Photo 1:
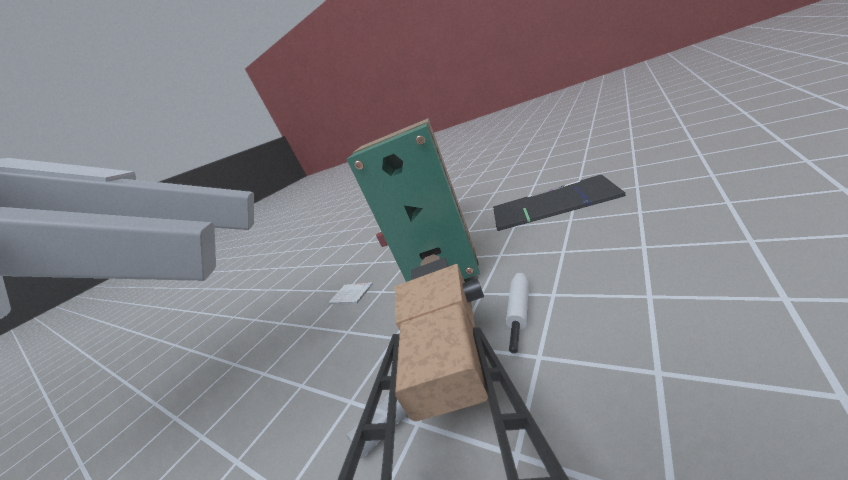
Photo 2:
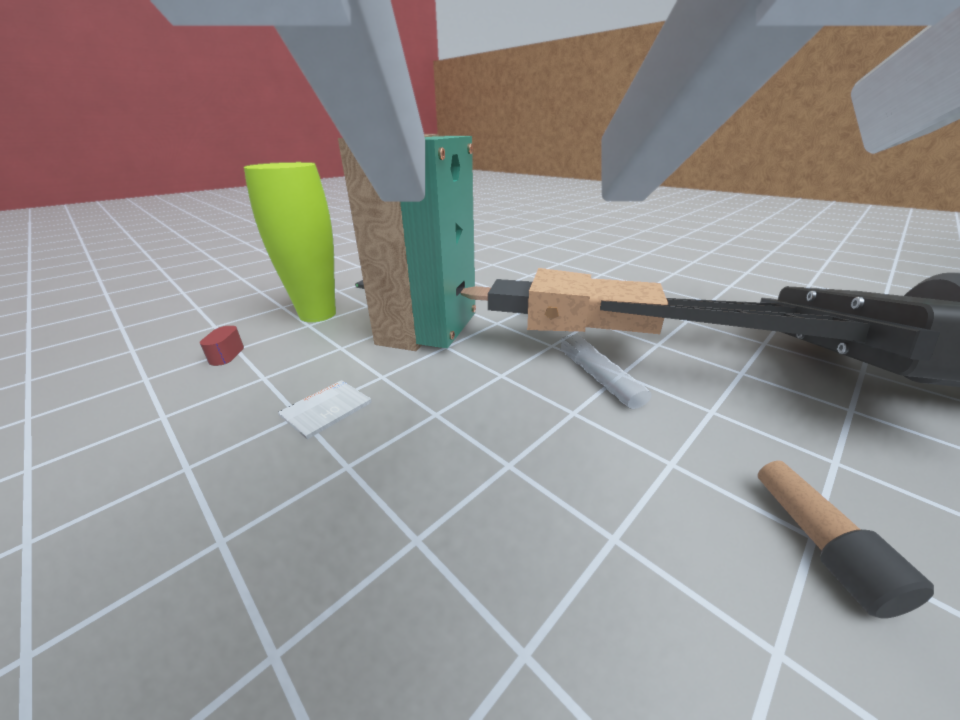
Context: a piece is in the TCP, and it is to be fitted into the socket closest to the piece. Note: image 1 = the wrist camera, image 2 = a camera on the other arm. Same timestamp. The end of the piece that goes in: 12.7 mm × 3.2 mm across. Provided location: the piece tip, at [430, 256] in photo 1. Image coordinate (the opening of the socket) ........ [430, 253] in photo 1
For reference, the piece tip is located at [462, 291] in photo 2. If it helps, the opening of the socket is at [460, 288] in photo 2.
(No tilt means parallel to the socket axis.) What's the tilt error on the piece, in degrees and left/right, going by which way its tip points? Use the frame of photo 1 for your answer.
3° left

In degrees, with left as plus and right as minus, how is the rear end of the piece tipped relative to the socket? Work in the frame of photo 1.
-3°

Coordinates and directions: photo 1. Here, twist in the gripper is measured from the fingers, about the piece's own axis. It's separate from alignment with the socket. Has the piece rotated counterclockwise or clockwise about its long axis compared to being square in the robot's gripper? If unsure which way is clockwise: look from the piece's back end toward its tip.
counterclockwise

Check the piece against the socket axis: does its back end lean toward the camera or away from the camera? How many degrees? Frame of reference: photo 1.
1° toward

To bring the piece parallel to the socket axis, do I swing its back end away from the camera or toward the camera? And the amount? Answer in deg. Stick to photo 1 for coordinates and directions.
1° away

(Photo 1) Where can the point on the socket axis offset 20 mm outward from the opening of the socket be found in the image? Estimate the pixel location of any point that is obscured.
[429, 269]

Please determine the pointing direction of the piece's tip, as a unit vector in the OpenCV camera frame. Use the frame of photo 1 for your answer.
[-0.02, -0.41, 0.91]

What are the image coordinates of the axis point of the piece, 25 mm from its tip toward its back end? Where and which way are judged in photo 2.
[506, 295]

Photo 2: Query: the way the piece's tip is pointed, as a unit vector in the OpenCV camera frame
[-0.97, -0.12, 0.22]

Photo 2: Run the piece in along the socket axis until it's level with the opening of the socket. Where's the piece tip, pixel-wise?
[460, 291]

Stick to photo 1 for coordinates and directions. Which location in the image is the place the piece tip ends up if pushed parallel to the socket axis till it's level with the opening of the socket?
[430, 255]
